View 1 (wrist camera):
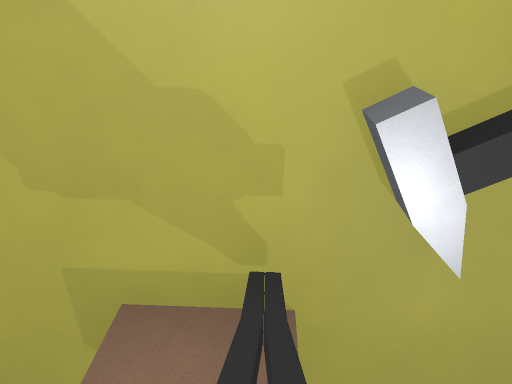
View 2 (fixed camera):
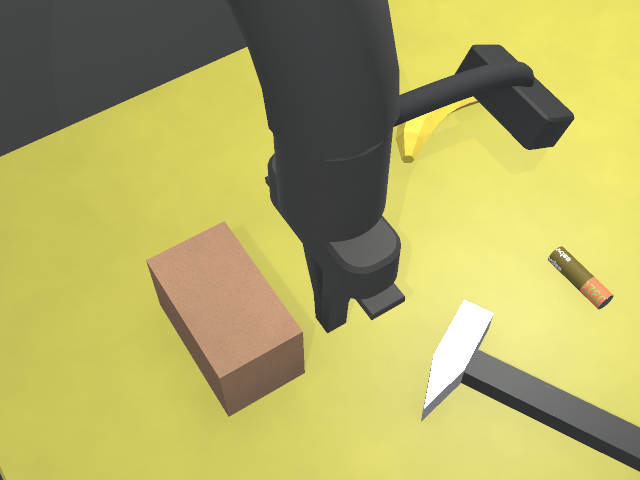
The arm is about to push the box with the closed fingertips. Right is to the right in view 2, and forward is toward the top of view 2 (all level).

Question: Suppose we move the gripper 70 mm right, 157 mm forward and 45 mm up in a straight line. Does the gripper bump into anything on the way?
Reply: No.
